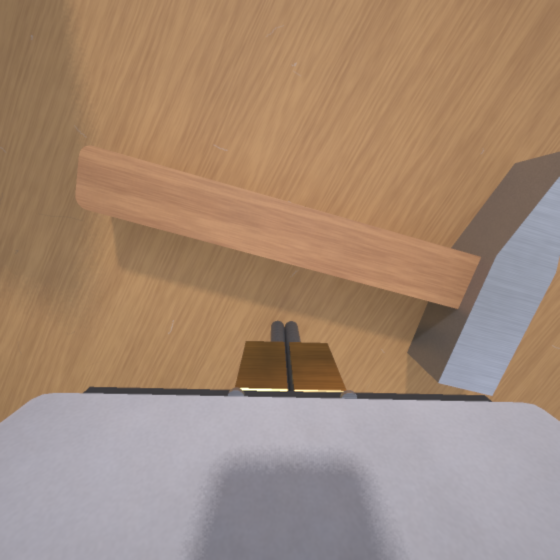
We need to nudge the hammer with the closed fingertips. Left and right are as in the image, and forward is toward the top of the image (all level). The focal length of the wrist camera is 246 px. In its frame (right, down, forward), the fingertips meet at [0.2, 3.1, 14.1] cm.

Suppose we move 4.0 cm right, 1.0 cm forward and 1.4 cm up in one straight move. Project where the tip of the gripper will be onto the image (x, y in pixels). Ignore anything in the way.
[363, 328]

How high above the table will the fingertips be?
2.3 cm

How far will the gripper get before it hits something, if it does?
All the way

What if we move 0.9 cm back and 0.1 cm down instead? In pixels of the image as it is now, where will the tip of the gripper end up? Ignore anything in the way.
[283, 348]

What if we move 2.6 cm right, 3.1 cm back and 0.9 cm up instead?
[329, 392]
